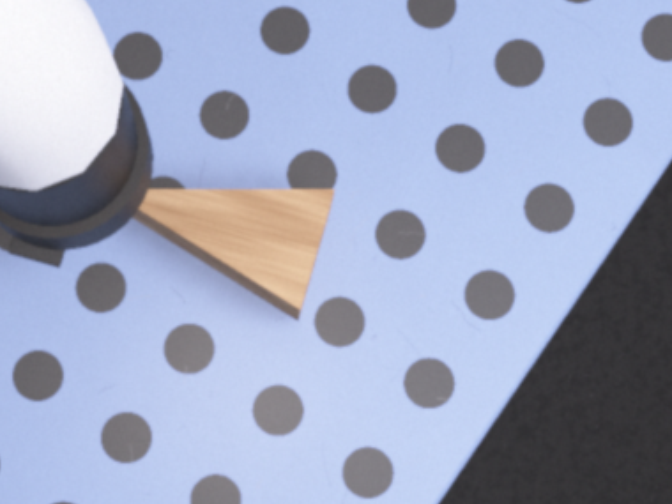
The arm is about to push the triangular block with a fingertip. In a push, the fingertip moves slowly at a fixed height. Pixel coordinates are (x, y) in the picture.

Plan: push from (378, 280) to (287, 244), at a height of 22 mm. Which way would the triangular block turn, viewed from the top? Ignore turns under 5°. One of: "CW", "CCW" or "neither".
neither
